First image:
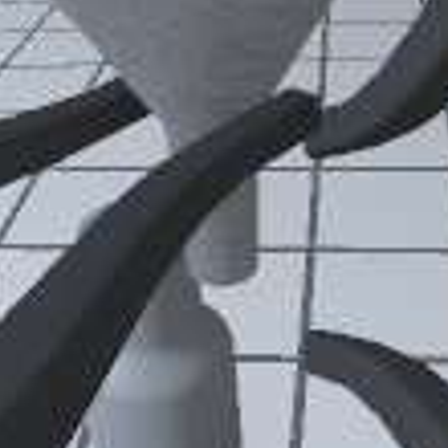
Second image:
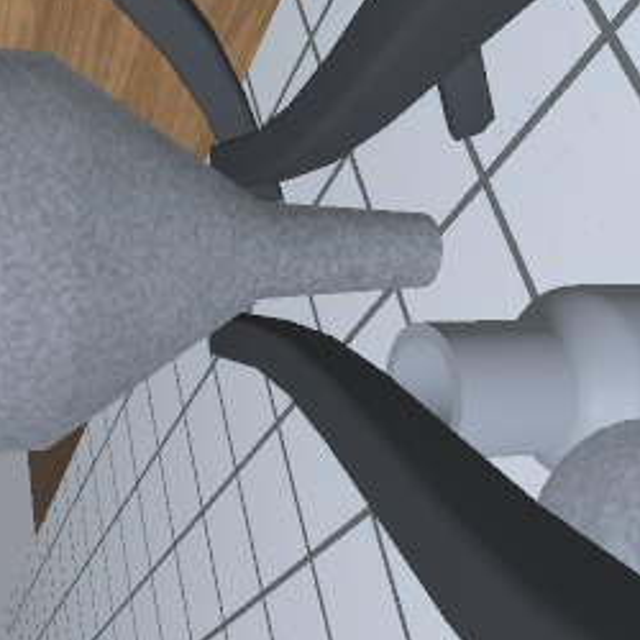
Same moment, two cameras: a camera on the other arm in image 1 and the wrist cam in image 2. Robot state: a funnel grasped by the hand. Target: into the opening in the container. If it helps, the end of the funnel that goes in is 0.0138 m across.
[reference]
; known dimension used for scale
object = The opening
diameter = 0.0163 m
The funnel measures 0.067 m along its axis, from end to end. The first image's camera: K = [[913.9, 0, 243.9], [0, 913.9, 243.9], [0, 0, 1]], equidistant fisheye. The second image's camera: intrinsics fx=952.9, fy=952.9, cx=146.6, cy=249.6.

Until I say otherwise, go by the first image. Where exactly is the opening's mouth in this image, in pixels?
[134, 227]

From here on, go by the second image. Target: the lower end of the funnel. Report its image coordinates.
[421, 250]

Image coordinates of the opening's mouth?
[421, 391]

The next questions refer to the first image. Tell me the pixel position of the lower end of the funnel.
[223, 266]

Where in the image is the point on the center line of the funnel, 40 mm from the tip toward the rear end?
[203, 30]

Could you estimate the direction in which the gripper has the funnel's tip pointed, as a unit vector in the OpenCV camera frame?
[0.06, 0.83, 0.55]

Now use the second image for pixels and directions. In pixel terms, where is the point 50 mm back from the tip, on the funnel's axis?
[93, 250]

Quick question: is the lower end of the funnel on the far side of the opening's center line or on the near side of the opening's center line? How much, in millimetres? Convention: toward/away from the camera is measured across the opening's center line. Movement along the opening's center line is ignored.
near side, 2.6 mm

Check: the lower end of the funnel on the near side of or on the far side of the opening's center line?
near side

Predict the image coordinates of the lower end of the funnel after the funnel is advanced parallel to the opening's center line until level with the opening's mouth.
[424, 250]

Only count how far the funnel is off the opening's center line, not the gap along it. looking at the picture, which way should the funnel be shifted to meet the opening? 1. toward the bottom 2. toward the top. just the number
1

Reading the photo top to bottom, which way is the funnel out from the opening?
Toward the top

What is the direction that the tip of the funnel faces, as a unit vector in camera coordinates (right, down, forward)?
[0.96, 0.00, 0.28]

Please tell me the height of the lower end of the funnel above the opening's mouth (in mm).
0.6 mm

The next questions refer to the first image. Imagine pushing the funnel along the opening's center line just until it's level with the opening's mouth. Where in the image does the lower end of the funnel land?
[223, 269]

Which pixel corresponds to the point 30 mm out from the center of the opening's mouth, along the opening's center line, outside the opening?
[113, 68]
